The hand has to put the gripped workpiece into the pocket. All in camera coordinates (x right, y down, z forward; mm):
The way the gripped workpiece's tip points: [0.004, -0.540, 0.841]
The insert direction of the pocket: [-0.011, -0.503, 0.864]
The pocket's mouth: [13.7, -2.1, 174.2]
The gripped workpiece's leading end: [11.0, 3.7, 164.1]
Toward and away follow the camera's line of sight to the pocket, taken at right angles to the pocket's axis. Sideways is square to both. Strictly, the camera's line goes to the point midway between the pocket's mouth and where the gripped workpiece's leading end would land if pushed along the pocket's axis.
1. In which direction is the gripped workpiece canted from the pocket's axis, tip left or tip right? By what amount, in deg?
Right, 1°

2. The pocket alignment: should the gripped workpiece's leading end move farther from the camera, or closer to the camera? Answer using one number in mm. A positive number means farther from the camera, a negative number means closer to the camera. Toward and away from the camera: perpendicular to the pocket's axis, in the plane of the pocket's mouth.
1

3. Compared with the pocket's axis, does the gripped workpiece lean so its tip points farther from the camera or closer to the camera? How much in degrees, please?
Closer, 2°

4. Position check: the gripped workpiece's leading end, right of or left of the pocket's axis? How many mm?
Left, 3 mm
